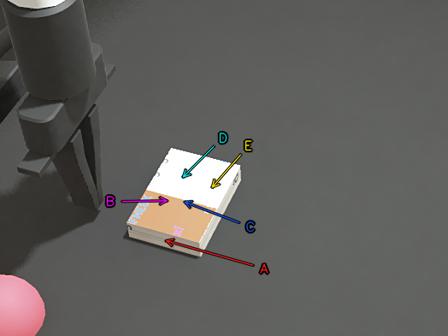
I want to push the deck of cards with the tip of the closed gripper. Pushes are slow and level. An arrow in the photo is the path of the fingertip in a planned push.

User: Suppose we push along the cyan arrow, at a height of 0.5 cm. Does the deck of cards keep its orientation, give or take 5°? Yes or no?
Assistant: No
